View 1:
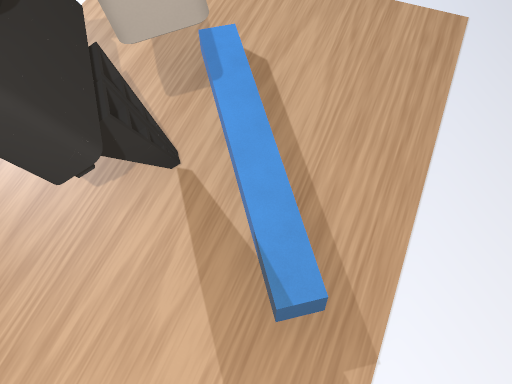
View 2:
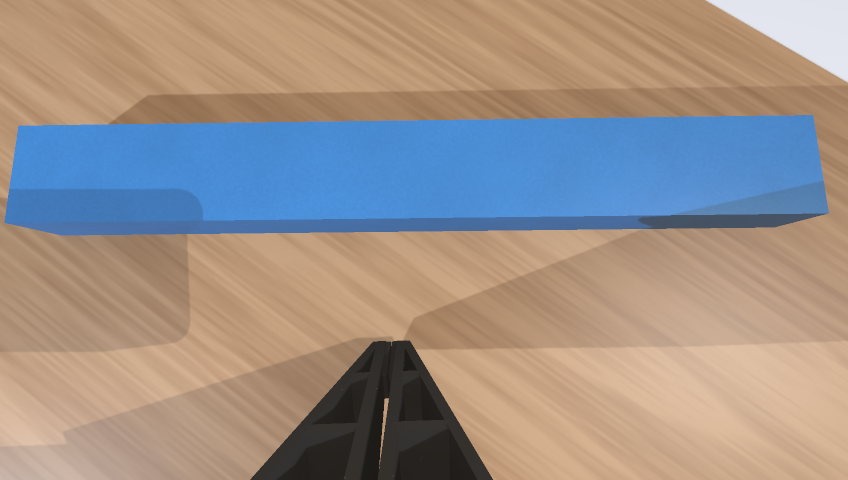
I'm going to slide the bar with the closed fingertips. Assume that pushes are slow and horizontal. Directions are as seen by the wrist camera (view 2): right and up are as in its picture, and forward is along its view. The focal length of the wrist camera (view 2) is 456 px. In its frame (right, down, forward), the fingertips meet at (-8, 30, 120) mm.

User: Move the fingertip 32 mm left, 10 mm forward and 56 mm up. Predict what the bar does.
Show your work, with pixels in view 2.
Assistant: The push goes from (392, 352) to (282, 146).
In view 2, it goes mostly up.
The center of mass is at (414, 178).
The push's line passes left of the center of mass.
Pushing up, left of the center of mass, turns it clockwise.
Answer: It slides, and turns clockwise by about 15° (seen from above).
